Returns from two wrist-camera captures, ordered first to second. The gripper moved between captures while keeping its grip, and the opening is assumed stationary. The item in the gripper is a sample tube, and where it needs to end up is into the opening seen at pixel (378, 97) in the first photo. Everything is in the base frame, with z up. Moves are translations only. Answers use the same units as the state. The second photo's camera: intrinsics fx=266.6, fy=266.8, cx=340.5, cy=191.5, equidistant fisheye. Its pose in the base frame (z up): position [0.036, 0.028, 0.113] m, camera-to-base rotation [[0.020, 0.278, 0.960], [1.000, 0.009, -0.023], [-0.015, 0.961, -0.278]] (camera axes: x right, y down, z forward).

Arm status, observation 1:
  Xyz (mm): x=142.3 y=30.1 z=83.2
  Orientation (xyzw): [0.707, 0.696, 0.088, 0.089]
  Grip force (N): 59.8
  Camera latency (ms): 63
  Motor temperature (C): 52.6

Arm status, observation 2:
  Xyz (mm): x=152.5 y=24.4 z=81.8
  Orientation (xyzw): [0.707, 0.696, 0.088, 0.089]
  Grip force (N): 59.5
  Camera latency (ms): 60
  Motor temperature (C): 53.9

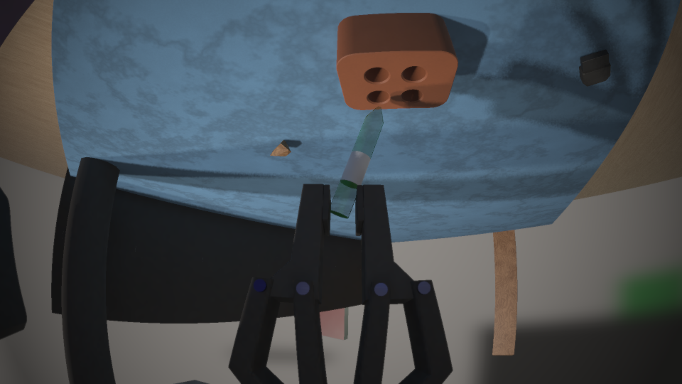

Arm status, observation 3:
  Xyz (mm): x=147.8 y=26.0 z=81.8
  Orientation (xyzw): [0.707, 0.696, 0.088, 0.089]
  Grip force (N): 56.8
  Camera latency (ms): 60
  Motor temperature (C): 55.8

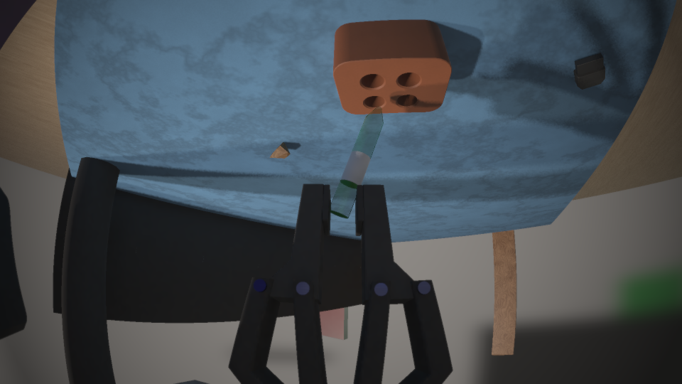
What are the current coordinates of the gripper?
x=147.8 y=26.0 z=81.8
